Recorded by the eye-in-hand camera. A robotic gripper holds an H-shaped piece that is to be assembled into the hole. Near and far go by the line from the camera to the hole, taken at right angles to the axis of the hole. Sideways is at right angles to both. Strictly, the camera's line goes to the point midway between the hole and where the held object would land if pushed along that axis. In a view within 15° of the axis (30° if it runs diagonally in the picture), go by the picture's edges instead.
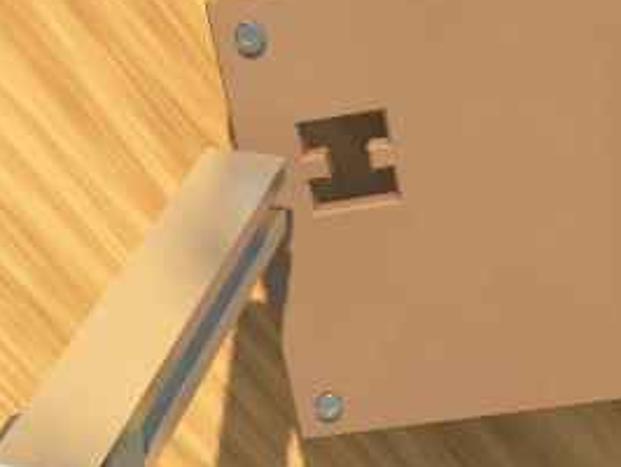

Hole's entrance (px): (348, 163)
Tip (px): (248, 188)
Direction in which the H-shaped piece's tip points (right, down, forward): [0.24, -0.64, 0.73]
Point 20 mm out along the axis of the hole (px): (328, 203)
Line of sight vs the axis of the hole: 16°
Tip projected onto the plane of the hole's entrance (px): (257, 173)
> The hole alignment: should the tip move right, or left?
Right
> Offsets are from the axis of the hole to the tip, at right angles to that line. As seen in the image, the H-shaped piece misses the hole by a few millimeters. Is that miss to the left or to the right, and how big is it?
To the left, 10.1 mm
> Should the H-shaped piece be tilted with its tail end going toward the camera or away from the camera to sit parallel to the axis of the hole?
Toward
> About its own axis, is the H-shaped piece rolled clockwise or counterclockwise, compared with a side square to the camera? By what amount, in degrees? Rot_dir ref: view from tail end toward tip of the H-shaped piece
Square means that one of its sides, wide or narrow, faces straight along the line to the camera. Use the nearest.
29° counterclockwise
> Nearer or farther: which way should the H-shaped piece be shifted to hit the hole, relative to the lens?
Nearer
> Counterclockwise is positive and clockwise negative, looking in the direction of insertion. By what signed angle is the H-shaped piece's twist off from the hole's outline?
-15°
